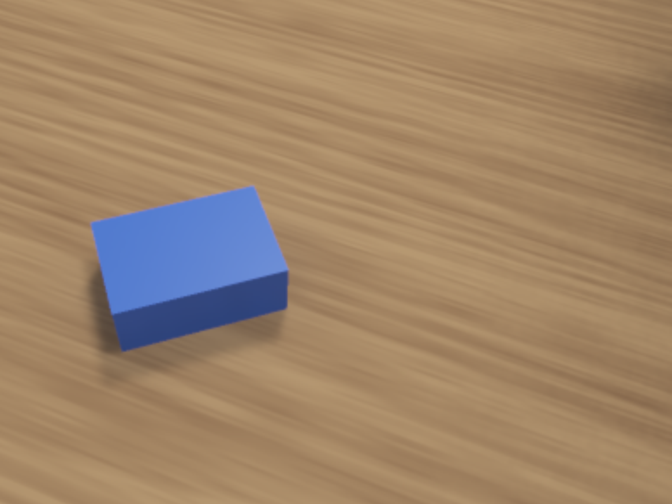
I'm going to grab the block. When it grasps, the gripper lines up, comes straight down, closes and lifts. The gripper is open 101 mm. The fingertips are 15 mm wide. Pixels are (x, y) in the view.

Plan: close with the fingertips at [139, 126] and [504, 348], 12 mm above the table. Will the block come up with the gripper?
No.
